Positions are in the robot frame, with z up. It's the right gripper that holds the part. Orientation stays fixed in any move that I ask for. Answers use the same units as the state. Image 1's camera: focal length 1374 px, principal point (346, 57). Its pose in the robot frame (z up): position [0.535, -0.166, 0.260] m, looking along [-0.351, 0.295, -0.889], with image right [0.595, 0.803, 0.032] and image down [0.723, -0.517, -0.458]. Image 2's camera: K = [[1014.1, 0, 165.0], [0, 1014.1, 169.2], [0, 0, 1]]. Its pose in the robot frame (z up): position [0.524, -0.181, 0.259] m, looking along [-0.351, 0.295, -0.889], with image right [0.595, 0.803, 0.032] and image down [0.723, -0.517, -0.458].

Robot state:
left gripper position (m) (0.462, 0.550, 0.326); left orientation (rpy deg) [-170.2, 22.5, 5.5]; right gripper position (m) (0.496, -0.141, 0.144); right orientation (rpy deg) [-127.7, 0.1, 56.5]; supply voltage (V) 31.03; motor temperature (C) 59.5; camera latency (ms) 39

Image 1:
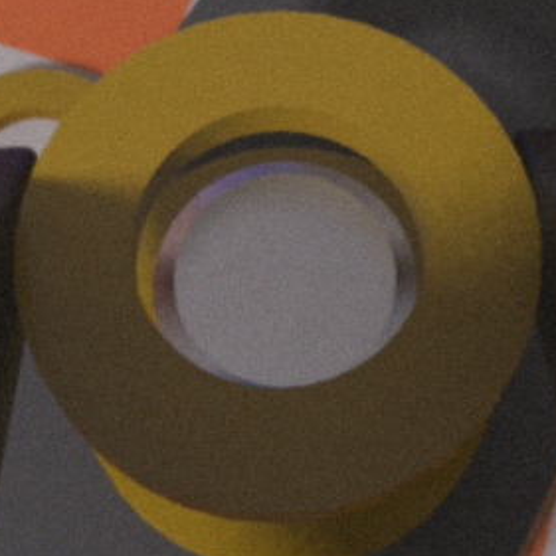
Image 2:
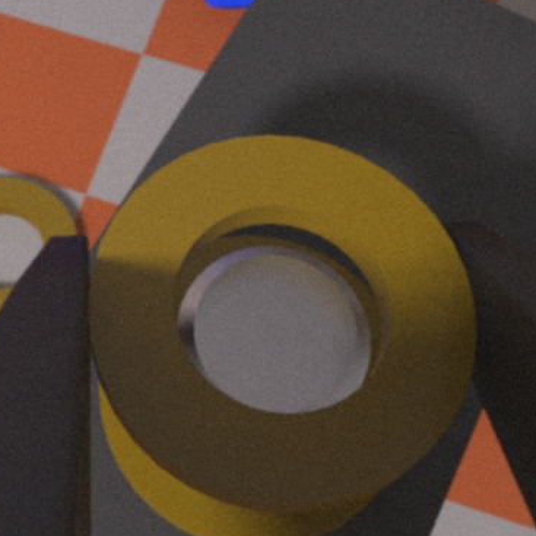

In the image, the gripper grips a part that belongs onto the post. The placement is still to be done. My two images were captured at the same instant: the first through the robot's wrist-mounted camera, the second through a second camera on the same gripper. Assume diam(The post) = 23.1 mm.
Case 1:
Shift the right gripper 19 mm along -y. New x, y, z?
(0.496, -0.160, 0.144)
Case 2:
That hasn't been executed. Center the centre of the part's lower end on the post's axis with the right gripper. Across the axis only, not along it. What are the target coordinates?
(0.496, -0.141, 0.144)
